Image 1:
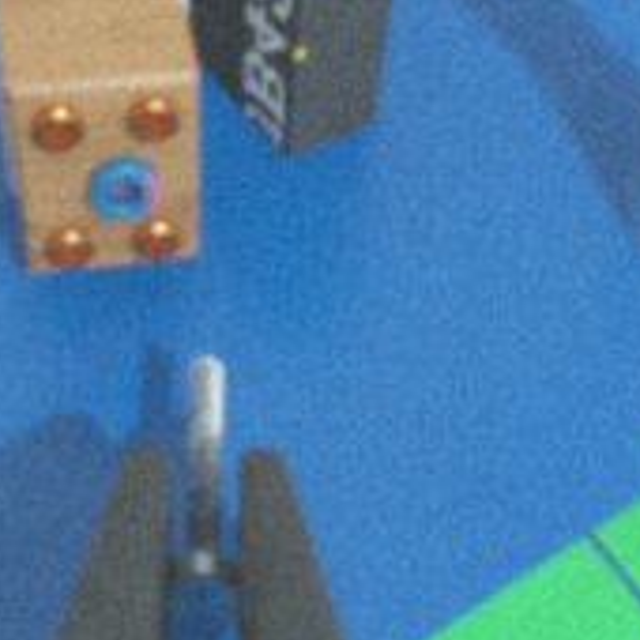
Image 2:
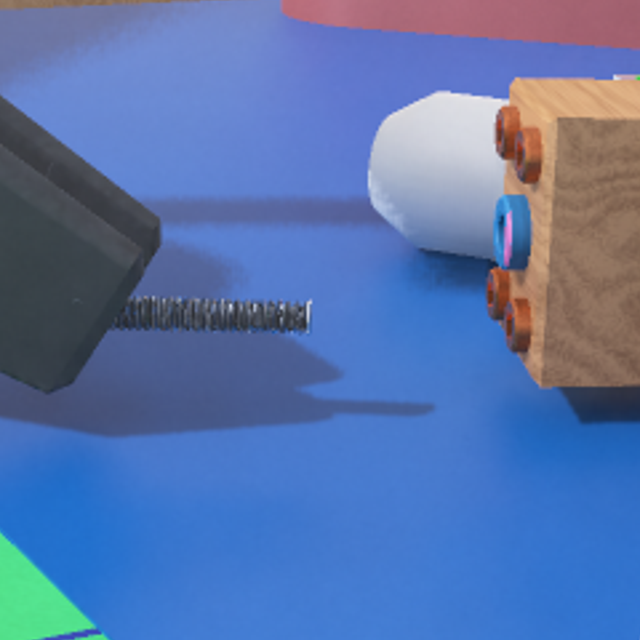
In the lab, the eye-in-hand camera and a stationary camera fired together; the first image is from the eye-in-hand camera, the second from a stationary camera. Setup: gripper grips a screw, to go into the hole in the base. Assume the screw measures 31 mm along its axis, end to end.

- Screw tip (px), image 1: (206, 368)
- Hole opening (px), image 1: (125, 197)
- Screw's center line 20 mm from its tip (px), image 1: (204, 510)
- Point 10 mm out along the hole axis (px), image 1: (135, 255)
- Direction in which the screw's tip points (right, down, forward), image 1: [0.00, -0.81, 0.59]
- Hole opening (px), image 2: (500, 232)
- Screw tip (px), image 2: (311, 317)
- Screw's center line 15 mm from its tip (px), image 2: (173, 314)
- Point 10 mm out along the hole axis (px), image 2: (414, 232)
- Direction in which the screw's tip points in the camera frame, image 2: [1.00, 0.03, 0.04]
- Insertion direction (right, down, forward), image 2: [0.98, 0.01, 0.21]
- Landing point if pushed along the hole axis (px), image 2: (508, 315)
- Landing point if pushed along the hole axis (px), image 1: (179, 236)
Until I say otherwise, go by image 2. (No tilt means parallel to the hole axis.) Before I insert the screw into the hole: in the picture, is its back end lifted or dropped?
Lifted
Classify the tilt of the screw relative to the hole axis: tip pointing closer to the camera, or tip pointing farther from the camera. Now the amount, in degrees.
9.6 degrees closer
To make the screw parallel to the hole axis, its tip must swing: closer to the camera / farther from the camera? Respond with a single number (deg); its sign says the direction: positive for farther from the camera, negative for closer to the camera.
+9.6
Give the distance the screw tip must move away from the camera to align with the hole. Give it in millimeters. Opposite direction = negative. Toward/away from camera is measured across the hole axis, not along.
+4
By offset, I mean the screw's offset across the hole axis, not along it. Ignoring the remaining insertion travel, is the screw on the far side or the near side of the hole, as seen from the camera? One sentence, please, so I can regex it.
It is on the near side.
